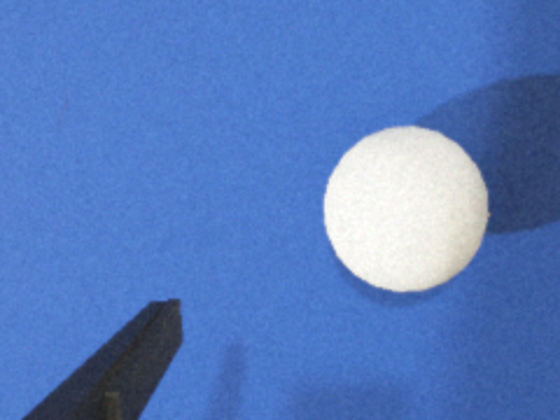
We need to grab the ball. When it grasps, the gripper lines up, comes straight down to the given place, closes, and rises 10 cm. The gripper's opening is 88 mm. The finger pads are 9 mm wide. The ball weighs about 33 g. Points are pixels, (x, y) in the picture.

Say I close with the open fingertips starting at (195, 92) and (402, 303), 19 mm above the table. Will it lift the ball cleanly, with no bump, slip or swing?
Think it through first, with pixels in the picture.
Way in: clear.
The fingers overlap it by 20 mm from their tips.
They only catch its edge, so the first finger pushes it aside.
Answer: No
